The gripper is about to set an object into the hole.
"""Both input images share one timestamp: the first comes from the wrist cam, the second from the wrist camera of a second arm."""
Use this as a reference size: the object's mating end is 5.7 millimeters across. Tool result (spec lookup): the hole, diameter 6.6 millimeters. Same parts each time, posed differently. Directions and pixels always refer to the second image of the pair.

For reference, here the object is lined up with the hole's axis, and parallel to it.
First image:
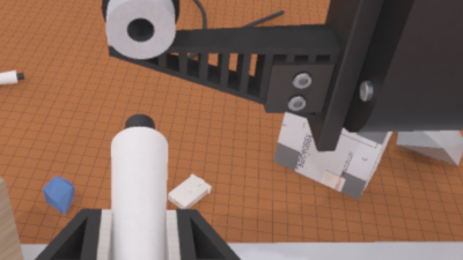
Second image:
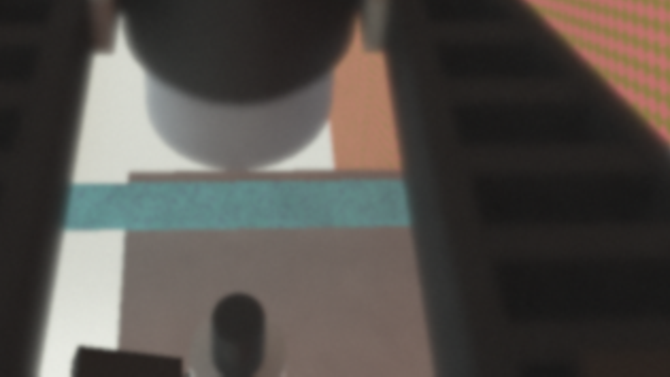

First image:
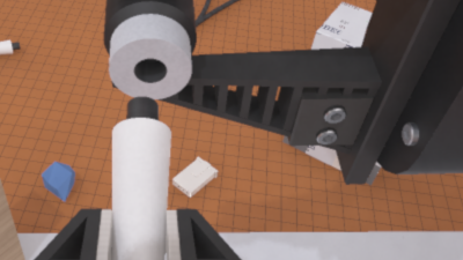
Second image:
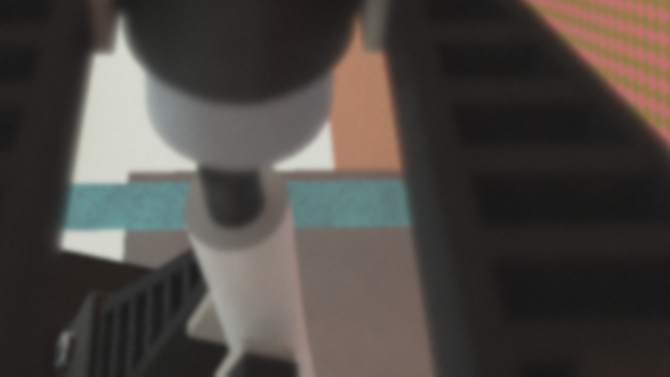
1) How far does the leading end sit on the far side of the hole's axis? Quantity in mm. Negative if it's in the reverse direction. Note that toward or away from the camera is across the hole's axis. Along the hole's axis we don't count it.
1.5
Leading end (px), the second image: [226, 160]
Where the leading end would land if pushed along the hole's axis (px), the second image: [226, 81]
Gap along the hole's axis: 10.2 mm

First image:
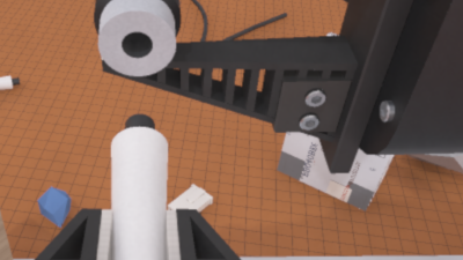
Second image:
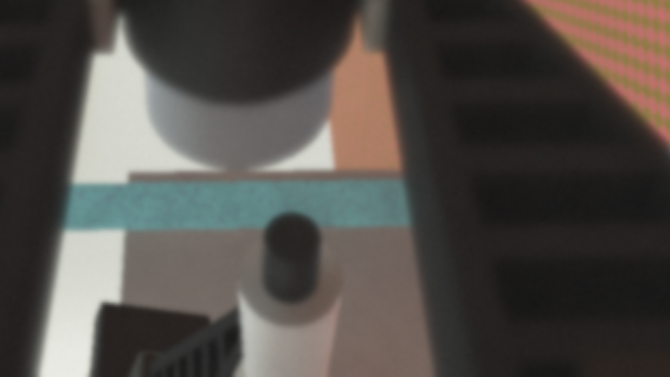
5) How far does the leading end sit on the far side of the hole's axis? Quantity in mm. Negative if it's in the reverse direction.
-0.3
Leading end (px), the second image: [292, 236]
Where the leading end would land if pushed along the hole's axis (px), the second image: [298, 97]
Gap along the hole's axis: 18.7 mm

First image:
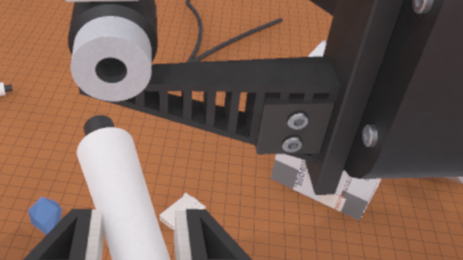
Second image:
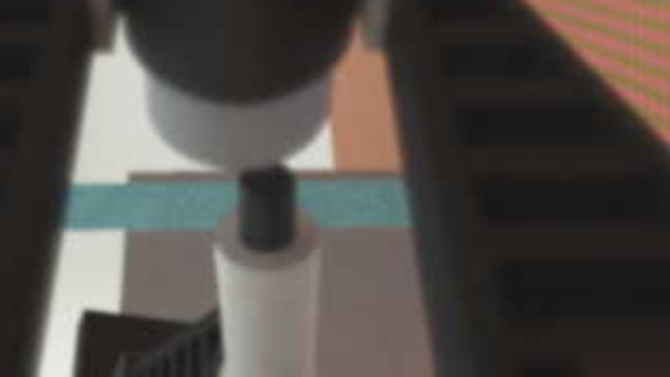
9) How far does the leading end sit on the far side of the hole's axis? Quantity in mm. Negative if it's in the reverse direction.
2.1
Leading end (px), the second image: [266, 177]
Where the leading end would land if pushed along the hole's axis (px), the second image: [269, 75]
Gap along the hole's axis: 13.4 mm
